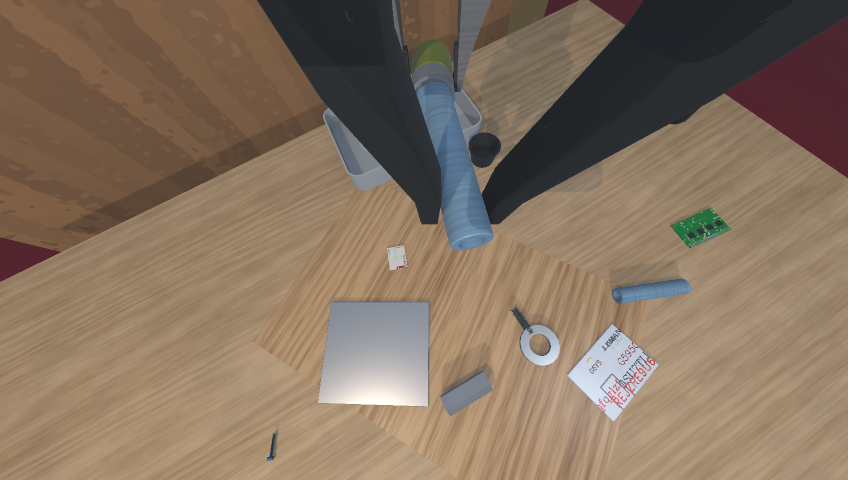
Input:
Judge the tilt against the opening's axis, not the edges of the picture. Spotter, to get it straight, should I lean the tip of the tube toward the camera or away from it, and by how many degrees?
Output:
Away from the camera, 13°
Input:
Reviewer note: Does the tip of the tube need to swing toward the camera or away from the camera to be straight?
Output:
The tip needs to swing 13° away from the camera.
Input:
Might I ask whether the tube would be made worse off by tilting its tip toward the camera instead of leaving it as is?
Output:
Yes
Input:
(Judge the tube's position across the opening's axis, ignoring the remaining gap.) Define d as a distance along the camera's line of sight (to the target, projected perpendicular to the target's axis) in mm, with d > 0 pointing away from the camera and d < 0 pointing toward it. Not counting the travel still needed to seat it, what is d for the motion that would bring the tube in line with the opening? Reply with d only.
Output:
4.3
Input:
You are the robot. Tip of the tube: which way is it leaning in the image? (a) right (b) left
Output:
b
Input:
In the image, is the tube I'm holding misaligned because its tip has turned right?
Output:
No
